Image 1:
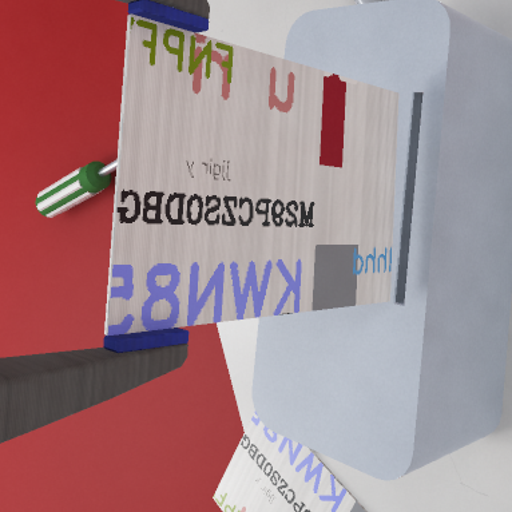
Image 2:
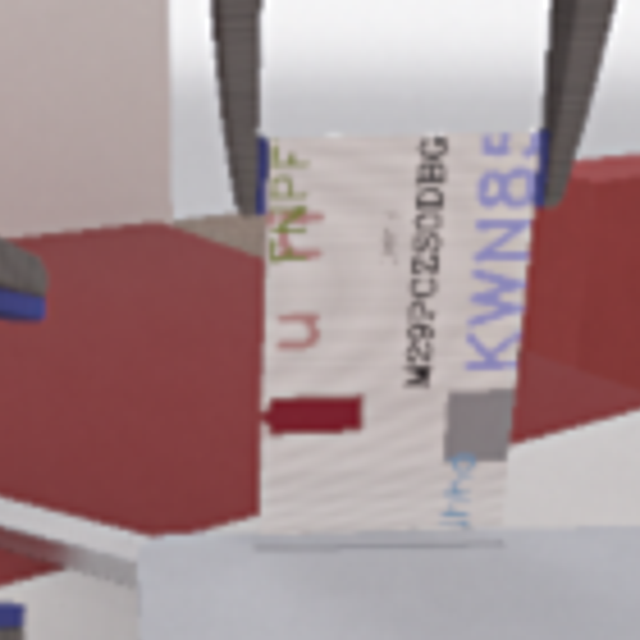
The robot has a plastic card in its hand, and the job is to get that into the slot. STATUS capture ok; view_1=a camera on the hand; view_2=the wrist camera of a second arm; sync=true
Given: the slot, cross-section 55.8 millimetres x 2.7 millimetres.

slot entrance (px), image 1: x=408, y=197
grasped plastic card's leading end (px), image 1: x=393, y=195
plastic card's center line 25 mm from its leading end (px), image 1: x=335, y=190
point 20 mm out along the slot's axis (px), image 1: x=365, y=193
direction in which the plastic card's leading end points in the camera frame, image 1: [0.69, 0.10, 0.72]
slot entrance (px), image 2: x=378, y=545
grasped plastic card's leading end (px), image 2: x=381, y=530
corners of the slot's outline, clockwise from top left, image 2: x=252, y=545, x=500, y=540, x=504, y=546, x=254, y=550
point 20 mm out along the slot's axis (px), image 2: x=383, y=462
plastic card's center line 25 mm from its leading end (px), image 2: x=387, y=424
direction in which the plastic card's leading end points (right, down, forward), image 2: [0.01, 0.94, 0.34]
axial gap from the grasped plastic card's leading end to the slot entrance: 4.6 mm
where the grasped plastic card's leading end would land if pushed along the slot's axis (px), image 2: x=379, y=548
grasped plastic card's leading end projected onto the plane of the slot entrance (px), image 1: x=402, y=196
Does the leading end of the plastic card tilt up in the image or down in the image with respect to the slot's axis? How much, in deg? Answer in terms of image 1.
0°
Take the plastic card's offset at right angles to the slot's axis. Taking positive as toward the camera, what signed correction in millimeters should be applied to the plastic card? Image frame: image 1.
+1.7 mm
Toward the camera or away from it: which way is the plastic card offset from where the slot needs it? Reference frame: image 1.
Away
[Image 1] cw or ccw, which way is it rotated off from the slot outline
ccw
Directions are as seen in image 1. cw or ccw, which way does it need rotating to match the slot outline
cw
